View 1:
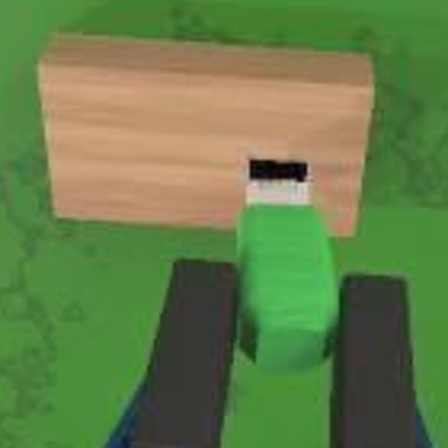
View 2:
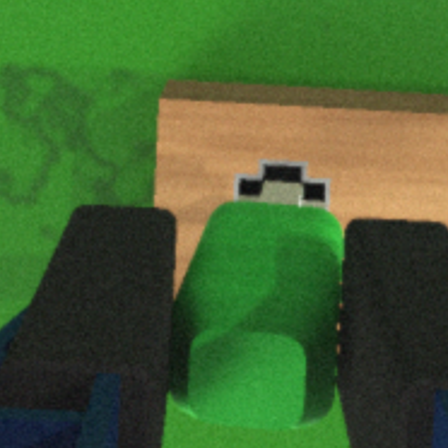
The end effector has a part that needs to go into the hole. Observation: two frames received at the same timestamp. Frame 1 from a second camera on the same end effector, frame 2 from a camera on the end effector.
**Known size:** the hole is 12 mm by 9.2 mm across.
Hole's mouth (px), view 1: (277, 175)
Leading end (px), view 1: (276, 194)
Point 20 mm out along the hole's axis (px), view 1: (274, 227)
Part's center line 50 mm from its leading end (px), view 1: (290, 349)
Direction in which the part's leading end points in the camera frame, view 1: [-0.03, -0.65, 0.76]
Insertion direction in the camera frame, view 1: [0.04, -0.66, 0.75]
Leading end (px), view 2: (281, 222)
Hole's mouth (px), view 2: (281, 205)
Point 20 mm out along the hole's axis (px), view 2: (282, 248)
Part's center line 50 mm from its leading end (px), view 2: (246, 378)
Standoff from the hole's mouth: 8.0 mm
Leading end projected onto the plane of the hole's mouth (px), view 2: (281, 206)
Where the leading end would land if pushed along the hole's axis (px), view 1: (277, 175)
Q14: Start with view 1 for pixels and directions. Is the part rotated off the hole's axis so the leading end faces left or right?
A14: Left
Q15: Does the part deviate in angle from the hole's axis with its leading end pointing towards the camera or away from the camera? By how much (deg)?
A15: Away, 1°
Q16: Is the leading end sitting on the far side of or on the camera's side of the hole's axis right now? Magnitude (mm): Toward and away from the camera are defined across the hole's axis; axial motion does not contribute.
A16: Camera's side, 0.1 mm
